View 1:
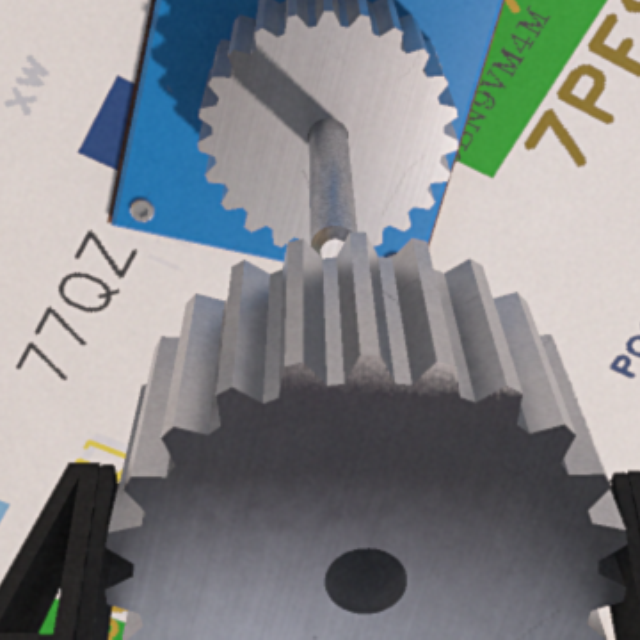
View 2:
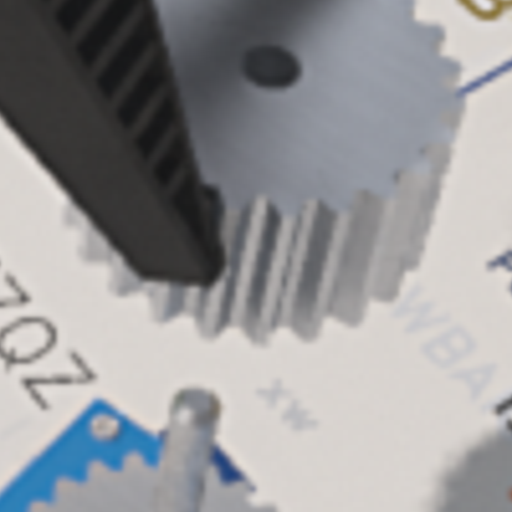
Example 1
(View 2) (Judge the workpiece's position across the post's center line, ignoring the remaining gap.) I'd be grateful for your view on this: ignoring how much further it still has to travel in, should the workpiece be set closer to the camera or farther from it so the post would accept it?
farther
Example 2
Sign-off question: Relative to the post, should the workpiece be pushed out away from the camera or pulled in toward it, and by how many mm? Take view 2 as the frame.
Out away from the camera, 1 mm
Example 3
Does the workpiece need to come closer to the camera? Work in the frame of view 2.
No.
